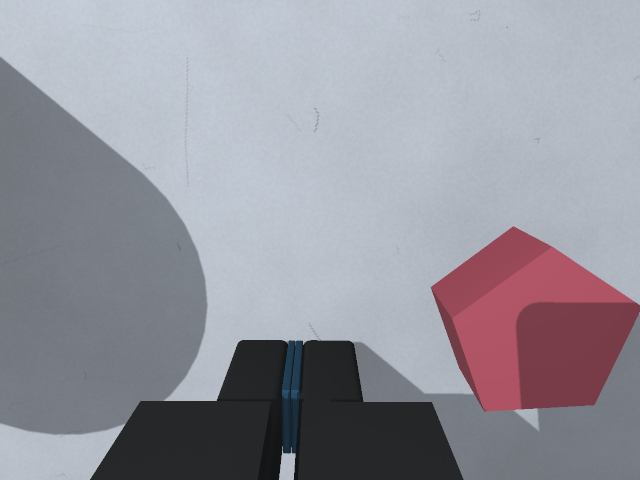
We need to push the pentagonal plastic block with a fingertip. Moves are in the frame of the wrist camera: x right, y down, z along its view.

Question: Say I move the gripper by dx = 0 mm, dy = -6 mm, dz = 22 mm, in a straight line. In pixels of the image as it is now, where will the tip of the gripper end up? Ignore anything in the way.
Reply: (299, 325)

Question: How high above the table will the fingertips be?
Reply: -18 mm

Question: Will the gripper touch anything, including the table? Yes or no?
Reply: Yes

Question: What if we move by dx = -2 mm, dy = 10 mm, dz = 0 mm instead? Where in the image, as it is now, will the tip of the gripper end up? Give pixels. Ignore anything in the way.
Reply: (289, 403)

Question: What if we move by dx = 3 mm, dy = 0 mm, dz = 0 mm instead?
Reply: (307, 366)

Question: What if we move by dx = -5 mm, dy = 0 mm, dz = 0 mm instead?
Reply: (276, 366)

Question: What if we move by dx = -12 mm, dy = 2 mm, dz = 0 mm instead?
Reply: (250, 374)

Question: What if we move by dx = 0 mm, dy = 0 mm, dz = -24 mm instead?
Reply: (289, 403)

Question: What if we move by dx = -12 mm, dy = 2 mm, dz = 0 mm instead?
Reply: (247, 375)
